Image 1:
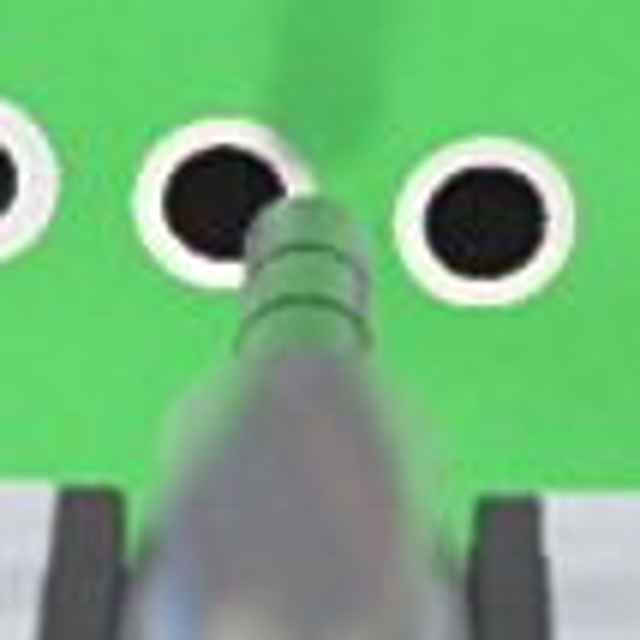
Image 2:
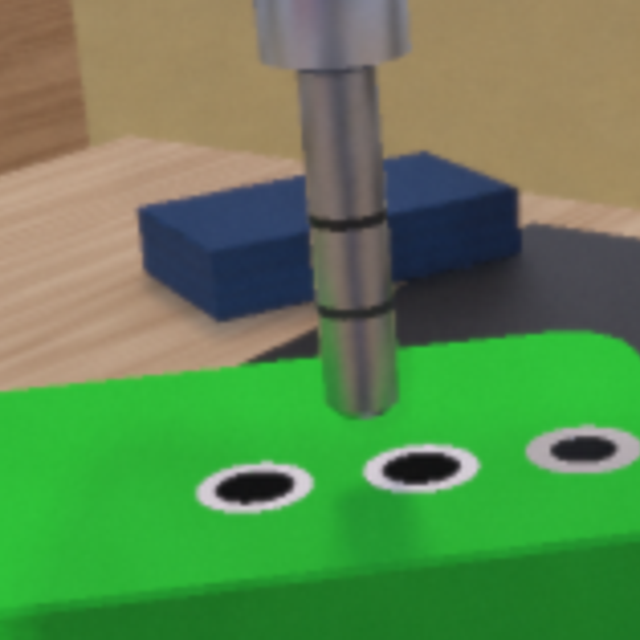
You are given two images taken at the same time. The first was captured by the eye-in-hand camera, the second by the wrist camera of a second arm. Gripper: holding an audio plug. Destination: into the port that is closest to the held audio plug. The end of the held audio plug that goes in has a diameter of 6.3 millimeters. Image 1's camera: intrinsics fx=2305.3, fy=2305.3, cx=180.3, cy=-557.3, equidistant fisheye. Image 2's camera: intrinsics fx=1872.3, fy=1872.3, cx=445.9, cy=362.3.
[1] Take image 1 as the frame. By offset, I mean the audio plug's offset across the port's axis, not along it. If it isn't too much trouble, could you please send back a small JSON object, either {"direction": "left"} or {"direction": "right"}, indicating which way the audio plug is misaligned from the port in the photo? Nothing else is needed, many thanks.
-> {"direction": "right"}
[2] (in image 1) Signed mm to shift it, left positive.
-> 4.5 mm
